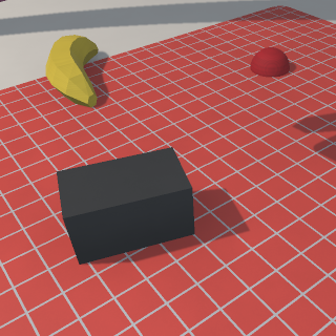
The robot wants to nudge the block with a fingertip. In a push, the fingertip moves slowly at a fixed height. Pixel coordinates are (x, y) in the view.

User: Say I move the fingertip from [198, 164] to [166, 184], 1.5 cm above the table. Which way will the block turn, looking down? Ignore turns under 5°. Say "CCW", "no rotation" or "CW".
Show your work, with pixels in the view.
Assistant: In the view, it goes mostly left.
The center of mass is at [127, 203]. Projected to the push's height, it's at [128, 207].
The push's line passes through the center of mass.
Pushing left, through the center of mass, slides it with almost no turn.
Answer: no rotation
